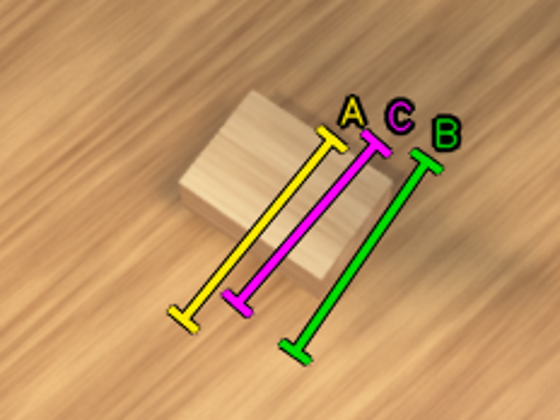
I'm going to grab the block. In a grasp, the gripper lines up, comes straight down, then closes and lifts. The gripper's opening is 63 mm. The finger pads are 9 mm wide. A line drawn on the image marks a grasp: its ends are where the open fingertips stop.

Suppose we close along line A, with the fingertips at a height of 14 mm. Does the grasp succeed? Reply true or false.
true
